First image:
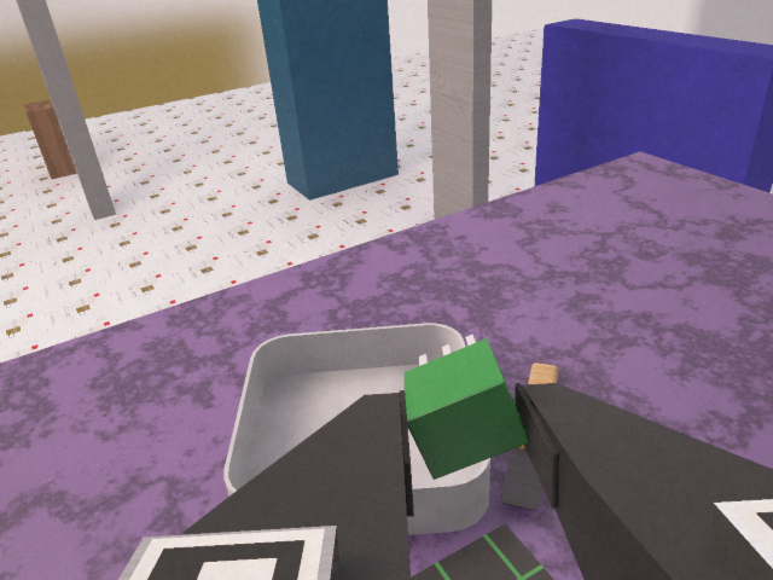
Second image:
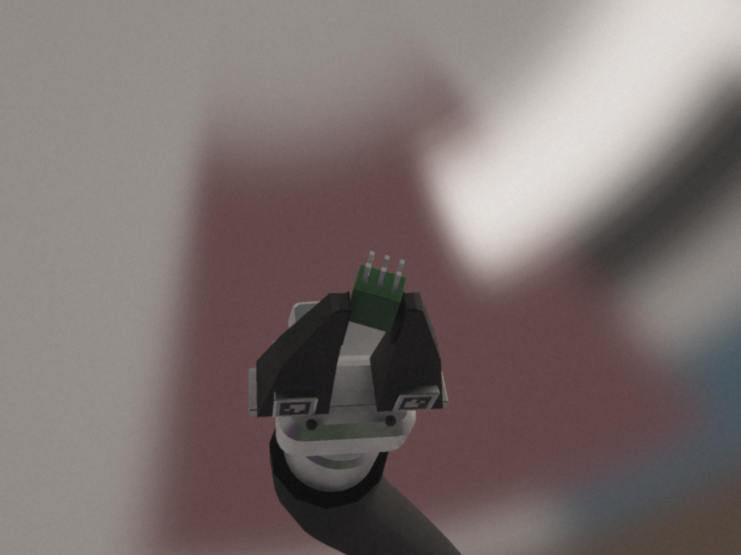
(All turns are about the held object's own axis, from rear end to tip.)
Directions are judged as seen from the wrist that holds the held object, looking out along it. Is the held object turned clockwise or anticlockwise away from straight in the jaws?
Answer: anticlockwise
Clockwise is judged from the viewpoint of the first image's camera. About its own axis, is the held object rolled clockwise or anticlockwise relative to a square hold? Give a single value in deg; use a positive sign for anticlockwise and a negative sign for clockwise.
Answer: 21
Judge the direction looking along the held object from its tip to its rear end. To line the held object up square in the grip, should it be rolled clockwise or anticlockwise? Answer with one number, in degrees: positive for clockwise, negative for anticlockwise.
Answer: -21
